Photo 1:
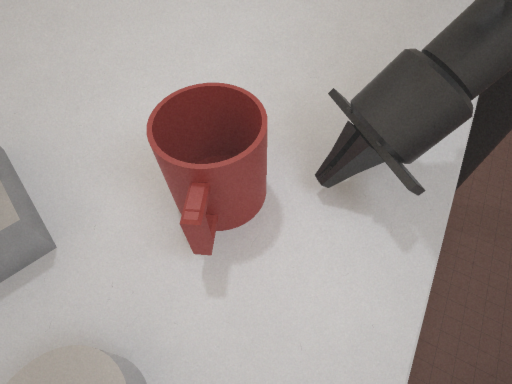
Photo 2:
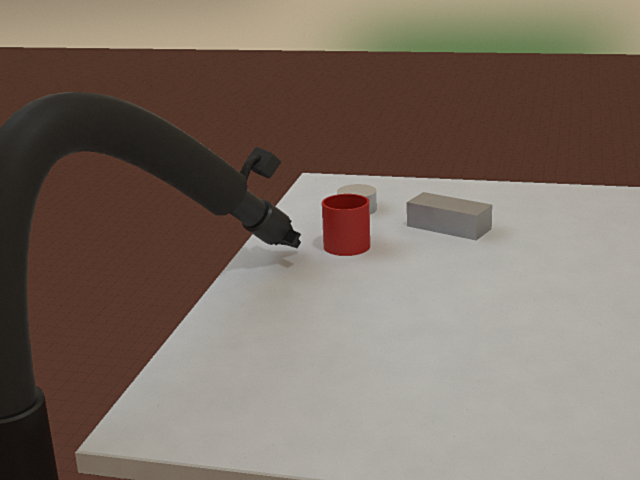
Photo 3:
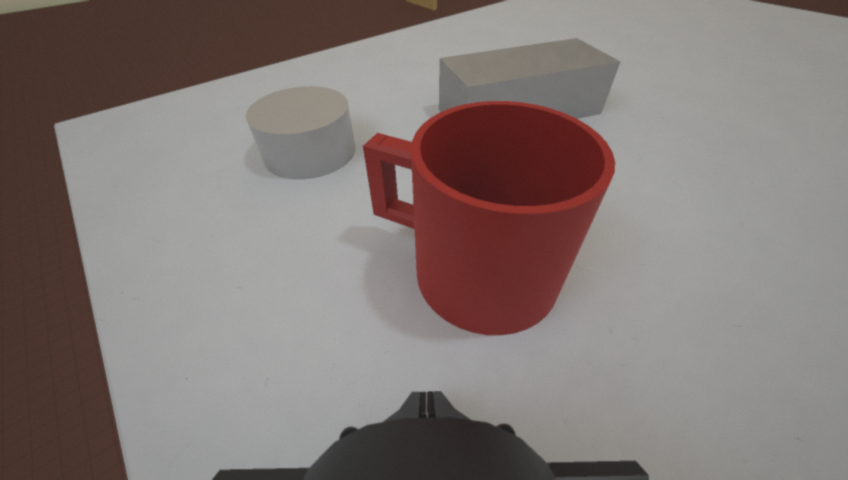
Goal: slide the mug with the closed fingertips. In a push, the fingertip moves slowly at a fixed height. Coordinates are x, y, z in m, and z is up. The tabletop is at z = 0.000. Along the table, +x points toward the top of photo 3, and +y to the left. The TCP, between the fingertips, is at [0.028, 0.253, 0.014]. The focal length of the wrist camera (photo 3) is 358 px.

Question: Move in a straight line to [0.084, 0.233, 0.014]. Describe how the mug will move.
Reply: It slides along with almost no turn.
